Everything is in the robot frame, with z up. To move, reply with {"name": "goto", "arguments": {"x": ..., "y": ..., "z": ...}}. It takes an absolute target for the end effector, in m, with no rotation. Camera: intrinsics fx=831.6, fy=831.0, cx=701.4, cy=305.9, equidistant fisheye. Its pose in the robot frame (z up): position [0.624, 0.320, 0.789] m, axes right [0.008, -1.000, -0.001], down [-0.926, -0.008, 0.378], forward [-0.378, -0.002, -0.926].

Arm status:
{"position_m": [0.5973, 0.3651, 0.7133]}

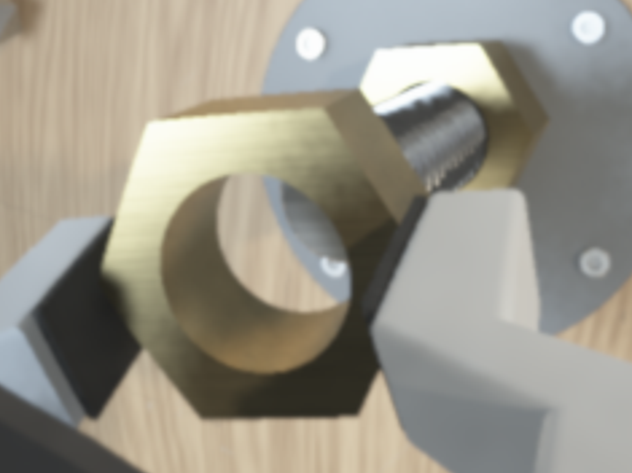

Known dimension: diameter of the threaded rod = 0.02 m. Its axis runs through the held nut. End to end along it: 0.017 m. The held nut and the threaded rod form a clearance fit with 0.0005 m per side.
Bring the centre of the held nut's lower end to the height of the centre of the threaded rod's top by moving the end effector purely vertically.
{"name": "goto", "arguments": {"x": 0.5973, "y": 0.3651, "z": 0.6997}}
